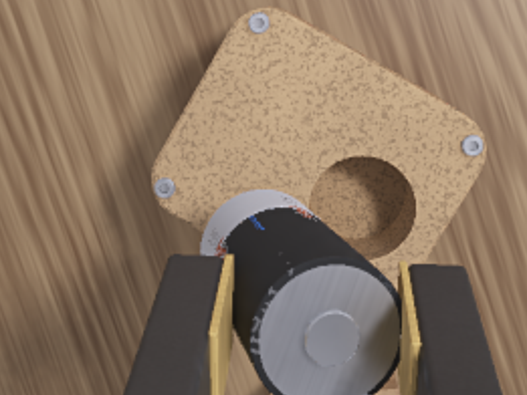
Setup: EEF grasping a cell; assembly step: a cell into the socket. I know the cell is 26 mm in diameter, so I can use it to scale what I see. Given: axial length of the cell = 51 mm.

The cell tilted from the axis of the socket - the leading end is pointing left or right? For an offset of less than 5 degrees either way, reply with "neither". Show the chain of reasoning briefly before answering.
Leading end at (260, 248)
50 mm back along its center line: (330, 336)
If it were straight, that would be at (249, 336)
The difference has a component of 81.3 px right
At about 6.34 px/mm, that's 81.3 / 6.34 = 12.8 mm
Its tail end leans asin(12.8 / 50) = 15° that way, so its leading end points left
=> left
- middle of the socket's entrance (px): (362, 208)
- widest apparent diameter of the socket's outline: 107 px
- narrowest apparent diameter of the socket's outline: 104 px
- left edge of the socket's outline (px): (308, 207)
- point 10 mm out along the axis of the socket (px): (365, 218)
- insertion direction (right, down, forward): [0.06, -0.10, 0.99]
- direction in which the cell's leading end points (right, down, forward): [-0.20, -0.10, 0.97]
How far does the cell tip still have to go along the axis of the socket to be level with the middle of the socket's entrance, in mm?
Hard to tell when looking along the axis: about 18 to 42 mm. A look from the side would settle it.
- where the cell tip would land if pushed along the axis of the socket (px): (265, 210)
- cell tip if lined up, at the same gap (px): (375, 246)
